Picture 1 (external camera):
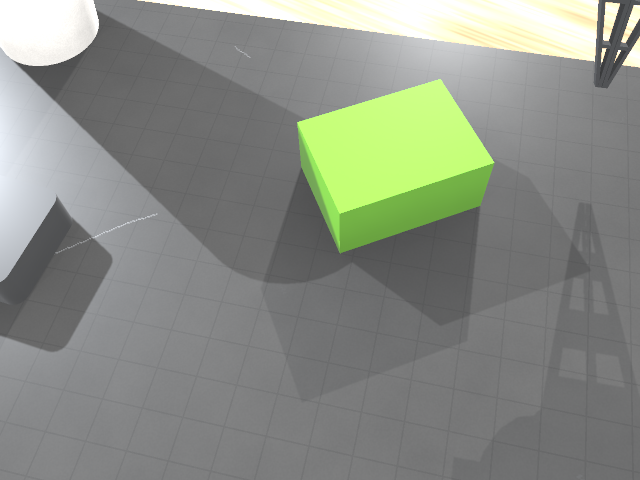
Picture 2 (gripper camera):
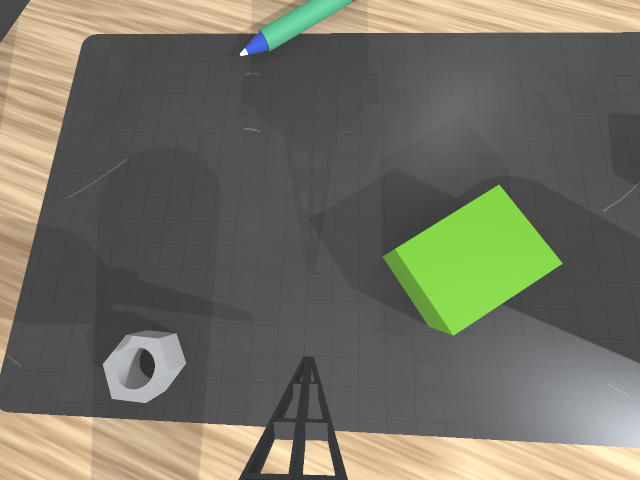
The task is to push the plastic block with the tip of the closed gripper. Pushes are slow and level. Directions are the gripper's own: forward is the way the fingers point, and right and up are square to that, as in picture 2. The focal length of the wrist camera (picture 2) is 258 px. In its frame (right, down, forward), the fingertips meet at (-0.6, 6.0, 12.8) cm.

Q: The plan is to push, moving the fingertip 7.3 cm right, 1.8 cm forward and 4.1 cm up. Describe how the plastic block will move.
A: It slides along with almost no turn.
